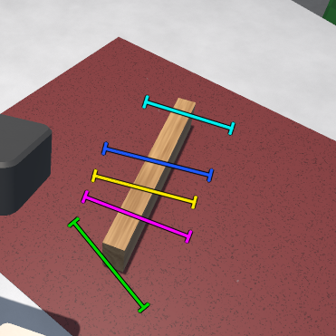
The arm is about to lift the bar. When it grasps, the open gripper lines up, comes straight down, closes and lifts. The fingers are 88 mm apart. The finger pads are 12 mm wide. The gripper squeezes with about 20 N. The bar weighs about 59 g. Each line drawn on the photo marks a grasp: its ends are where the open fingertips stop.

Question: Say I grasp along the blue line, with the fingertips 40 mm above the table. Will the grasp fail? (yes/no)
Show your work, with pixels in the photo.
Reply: Open fingertips: [104, 148] and [210, 175]
Way in: clear.
Between the pads: nothing. They close 9 mm short of it.
Answer: yes
